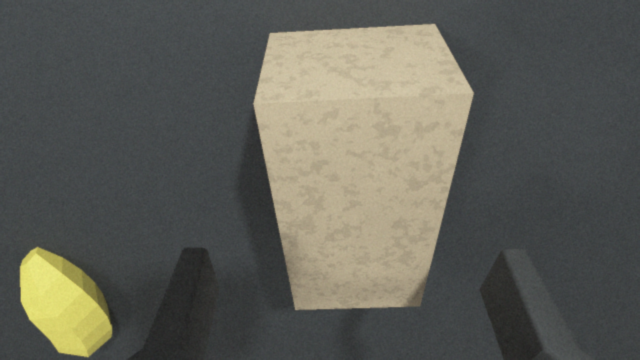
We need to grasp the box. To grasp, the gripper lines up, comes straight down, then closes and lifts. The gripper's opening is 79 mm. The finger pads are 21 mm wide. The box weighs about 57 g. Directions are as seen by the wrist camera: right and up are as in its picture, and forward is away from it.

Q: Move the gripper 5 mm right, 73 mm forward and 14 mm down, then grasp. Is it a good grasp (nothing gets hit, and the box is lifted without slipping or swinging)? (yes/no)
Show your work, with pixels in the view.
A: Open fingertips: (266, 263) and (432, 264)
Their height above the table: 18 mm
Way in: clear.
The fingers overlap it by 24 mm from their tips.
Width at the pads: 52 mm
Once gripped, the pads press on it head-on.
Weight: about 57 g
Center of mass: (354, 187), 50 mm horizontally from the middle of where it's gripped
The pads can hold that.
Answer: yes

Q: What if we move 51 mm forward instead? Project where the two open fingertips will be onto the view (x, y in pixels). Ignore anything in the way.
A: (247, 241) and (435, 242)

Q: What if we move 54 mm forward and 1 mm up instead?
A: (249, 237) and (433, 238)

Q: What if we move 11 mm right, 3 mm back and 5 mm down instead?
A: (252, 291) and (535, 292)
